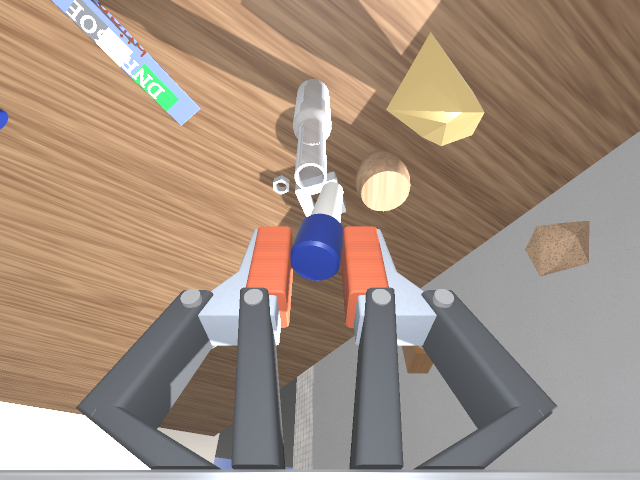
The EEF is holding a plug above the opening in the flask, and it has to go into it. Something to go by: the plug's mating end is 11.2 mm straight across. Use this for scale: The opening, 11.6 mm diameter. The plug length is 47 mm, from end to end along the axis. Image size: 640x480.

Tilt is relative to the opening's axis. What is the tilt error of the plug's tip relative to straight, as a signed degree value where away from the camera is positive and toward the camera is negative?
+7°
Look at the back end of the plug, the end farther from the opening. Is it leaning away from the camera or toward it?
Toward it
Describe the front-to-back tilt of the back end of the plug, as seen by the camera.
Leaning toward the camera
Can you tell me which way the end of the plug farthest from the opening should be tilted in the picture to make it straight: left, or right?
Right
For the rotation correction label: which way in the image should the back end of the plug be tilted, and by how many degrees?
Right, 9°
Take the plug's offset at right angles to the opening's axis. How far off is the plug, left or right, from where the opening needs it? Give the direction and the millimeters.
9.2 mm right
